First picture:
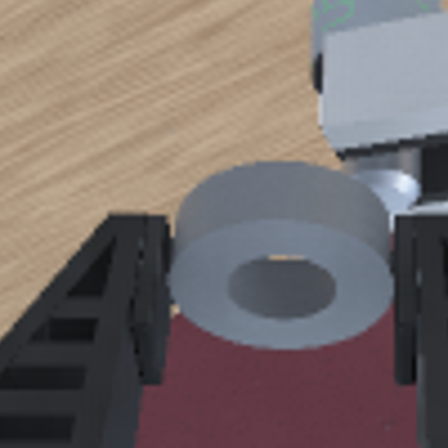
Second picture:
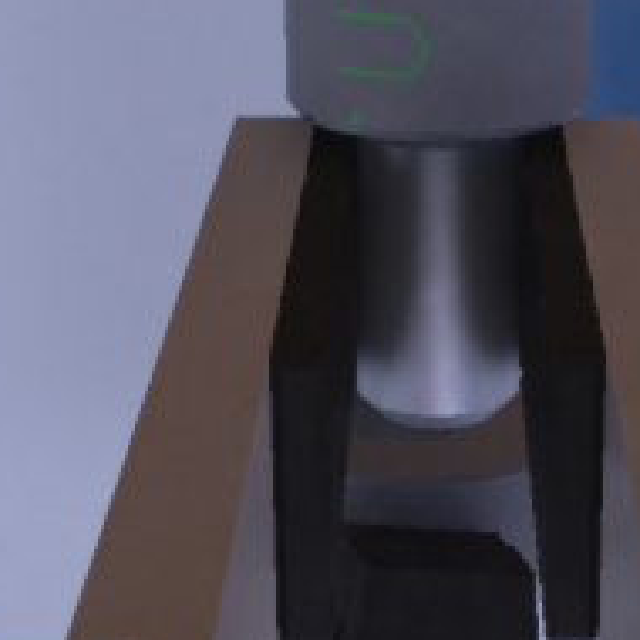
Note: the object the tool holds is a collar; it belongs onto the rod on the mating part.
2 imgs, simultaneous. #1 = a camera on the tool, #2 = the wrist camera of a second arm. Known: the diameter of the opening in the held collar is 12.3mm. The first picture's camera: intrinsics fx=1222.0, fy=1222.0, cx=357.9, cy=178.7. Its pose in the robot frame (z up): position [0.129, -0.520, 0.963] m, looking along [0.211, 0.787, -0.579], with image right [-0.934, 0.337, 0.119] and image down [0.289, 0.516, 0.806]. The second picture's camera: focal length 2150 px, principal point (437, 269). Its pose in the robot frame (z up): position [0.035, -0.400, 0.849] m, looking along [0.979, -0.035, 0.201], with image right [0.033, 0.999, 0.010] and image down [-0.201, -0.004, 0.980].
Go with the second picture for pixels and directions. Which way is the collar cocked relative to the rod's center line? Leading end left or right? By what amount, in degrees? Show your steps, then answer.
Leading end at (378, 404)
10 mm back along its center line: (365, 546)
If it were straight, that would be at (379, 545)
The difference has a component of 14.4 px left
At about 15.2 px/mm, that's 14.4 / 15.2 = 0.9 mm
Its rear end leans asin(0.9 / 10) = 5° that way, so its leading end points right
So: right, 5 degrees
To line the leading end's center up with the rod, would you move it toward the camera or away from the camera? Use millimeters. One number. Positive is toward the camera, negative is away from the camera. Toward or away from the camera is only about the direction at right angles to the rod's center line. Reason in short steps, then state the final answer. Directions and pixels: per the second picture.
The second picture: leading end at (378, 404), rod at (437, 406)
The first picture: leading end at (284, 229), rod at (379, 201)
Let g be the gap along the axis, d the offset away from the second picture's camera, and s the offset to the right in the second picture
s ≈ -3.7 mm
In the second picture it looks -0.1 mm out along the axis: 0.93 g - 0.38 d - 0.01 s = -0.1
In the first picture it looks -11.0 mm across the axis (right is positive): -0.96 d + 0.27 s = -11.0
Solving: g = 4.1 mm, d = 10.4 mm
So: 10.4
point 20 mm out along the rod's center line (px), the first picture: (381, 356)
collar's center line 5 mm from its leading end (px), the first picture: (282, 264)
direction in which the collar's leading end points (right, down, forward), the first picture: [0.00, -0.77, 0.64]
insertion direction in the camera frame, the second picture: [0.00, -0.95, -0.32]
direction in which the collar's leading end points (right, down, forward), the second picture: [0.09, -0.95, -0.29]
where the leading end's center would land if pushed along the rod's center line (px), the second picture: (377, 345)
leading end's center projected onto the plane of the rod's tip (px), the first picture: (285, 199)
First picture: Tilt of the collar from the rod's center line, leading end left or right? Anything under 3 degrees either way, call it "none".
none
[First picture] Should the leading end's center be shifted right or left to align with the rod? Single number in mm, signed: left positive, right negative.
-11.0
